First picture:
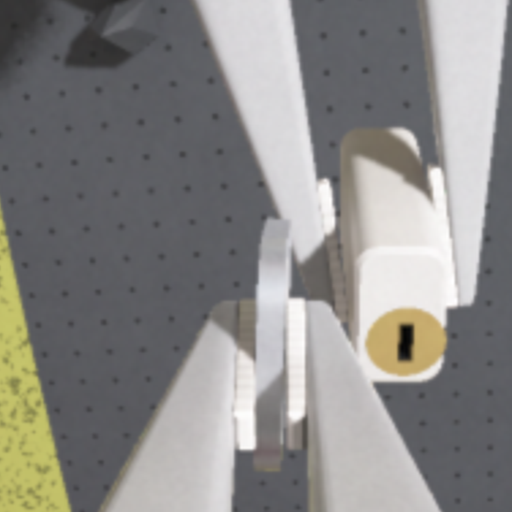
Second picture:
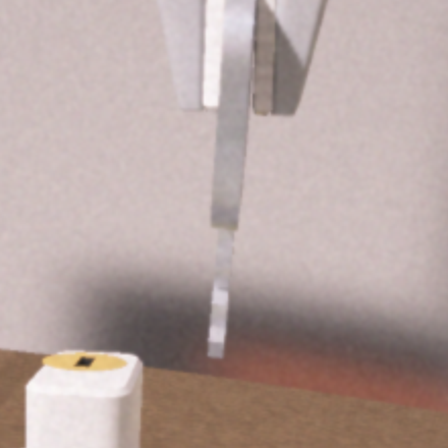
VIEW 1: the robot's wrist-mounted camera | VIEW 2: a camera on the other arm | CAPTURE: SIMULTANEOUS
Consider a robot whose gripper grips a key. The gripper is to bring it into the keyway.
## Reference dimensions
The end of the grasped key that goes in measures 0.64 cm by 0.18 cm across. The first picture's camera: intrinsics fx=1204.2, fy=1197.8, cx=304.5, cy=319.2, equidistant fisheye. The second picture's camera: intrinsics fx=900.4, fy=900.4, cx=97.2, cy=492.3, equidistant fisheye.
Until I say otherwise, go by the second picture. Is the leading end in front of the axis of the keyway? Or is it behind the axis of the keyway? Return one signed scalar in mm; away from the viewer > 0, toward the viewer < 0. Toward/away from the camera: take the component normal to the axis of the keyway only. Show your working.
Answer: The second picture: leading end at [215, 353], keyway at [85, 361]
The first picture: leading end at [281, 282], keyway at [405, 342]
Let g be the gap along the axis, d the offset away from the second picture's camera, and s the offset to the right in the second picture
s ≈ 17.7 mm
In the second picture it looks 1.6 mm out along the axis: 0.98 g + 0.22 d - 0.02 s = 1.6
In the first picture it looks -11.4 mm out along the axis: 0.53 g + 0.84 d - 0.09 s = -11.4
Solving: g = 5.4 mm, d = -15.1 mm
Answer: -15.1
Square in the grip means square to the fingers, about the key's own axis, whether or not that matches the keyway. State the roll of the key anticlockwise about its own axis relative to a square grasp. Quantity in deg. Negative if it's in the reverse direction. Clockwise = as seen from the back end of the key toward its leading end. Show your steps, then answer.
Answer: Across its leading end, its midline runs from [208, 352] to [222, 354]
Square in the fingers, that would run from [208, 353] to [222, 354]
So it's rolled about 2° clockwise
Answer: -2
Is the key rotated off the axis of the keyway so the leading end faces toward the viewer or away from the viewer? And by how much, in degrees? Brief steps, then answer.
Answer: If it were straight, the key would be seen about 78° from end-on
It's seen about 61° from end-on
Its back end leans 78 - 61 = 17° toward the viewer, so its leading end points away from the viewer
Answer: 17° away
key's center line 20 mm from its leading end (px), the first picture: [277, 314]
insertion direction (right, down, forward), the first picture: [-0.02, -0.51, 0.86]
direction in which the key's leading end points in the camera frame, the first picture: [0.01, -0.23, 0.97]
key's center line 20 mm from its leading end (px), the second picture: [228, 206]
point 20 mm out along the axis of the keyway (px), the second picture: [88, 224]
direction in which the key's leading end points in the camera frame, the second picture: [-0.01, 0.79, 0.62]
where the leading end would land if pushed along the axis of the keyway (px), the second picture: [213, 393]
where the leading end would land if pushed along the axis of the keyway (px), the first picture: [281, 265]
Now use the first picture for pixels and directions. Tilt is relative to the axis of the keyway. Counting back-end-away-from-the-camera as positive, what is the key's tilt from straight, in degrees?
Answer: -17 degrees
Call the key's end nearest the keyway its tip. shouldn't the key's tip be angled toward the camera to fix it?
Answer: yes
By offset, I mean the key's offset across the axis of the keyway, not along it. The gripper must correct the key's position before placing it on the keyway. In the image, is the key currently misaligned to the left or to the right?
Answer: To the left
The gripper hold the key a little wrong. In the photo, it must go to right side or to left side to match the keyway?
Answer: Right side
